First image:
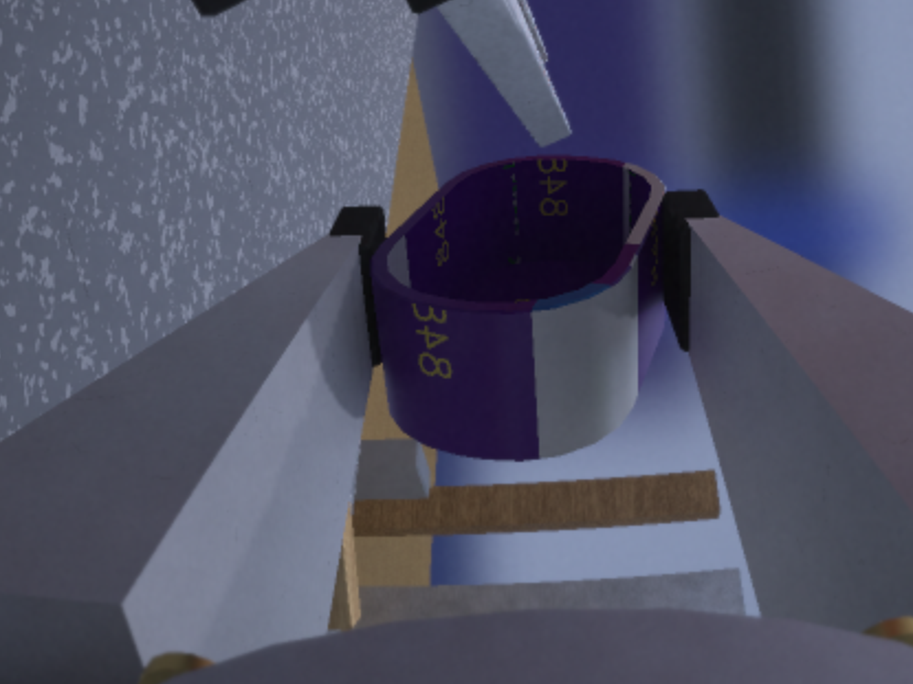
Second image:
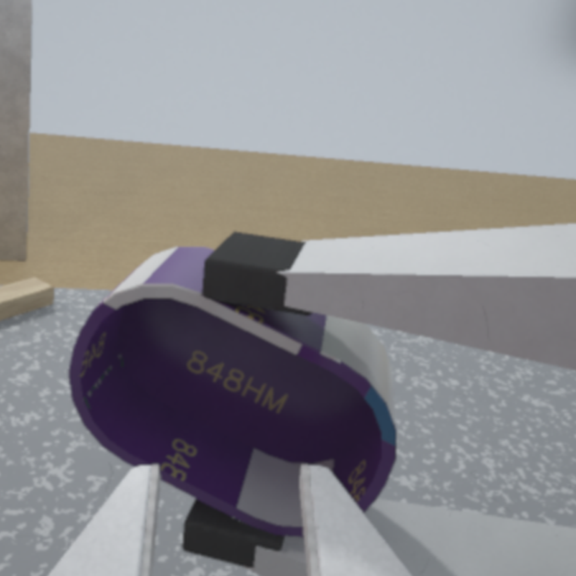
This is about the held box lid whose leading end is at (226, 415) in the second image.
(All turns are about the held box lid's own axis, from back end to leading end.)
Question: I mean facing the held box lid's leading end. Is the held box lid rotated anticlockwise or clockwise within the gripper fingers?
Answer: clockwise
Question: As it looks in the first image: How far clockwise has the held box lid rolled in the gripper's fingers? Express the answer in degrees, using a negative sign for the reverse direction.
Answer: 18.6
